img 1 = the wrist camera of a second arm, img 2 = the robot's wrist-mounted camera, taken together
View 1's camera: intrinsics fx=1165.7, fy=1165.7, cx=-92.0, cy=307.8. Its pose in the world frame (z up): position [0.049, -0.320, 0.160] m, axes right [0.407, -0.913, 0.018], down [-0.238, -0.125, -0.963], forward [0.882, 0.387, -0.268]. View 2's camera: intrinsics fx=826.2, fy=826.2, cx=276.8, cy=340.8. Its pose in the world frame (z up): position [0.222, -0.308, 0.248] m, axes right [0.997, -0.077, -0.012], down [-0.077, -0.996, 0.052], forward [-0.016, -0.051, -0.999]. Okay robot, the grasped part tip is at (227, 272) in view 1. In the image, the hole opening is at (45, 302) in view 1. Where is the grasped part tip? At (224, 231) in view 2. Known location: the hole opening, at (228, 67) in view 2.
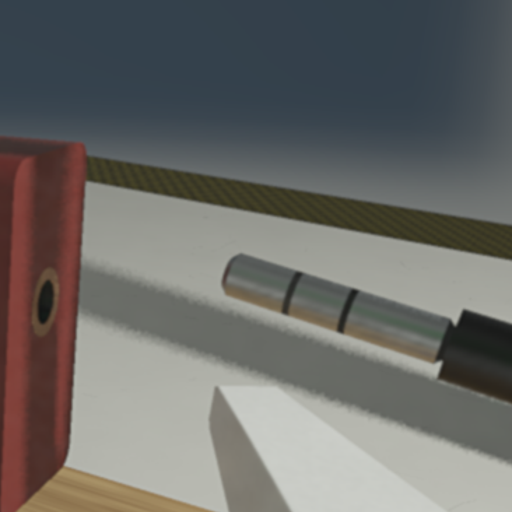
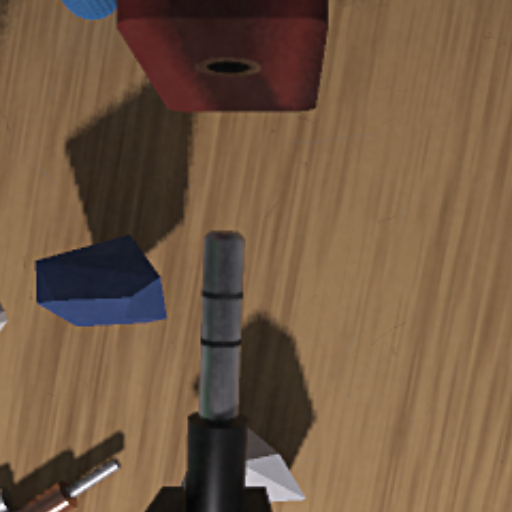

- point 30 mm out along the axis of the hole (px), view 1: (243, 331)
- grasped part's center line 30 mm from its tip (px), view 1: (450, 343)
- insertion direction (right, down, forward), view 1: [-0.88, -0.14, 0.45]
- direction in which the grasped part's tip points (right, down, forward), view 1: [-0.84, -0.32, 0.44]
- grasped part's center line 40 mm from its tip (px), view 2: (215, 477)
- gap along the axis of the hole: 27.0 mm
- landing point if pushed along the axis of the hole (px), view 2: (223, 51)
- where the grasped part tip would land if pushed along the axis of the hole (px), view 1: (47, 249)
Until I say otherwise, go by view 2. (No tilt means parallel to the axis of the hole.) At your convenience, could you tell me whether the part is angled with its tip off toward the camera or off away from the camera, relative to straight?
Toward
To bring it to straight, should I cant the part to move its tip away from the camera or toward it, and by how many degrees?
Tip away from the camera, 10°
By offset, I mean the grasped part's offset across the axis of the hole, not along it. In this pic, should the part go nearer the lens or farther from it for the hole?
Farther
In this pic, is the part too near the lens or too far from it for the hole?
Too near
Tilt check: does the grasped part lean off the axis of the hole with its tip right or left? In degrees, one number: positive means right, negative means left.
+2
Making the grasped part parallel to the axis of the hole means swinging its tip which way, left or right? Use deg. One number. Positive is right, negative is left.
-2
